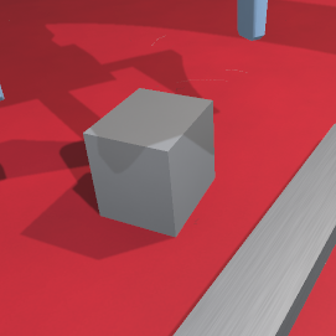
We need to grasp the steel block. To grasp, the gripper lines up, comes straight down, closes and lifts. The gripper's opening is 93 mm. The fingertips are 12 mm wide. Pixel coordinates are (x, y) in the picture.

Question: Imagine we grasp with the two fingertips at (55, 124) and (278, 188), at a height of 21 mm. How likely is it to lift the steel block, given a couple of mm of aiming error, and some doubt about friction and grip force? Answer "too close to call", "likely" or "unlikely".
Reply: likely
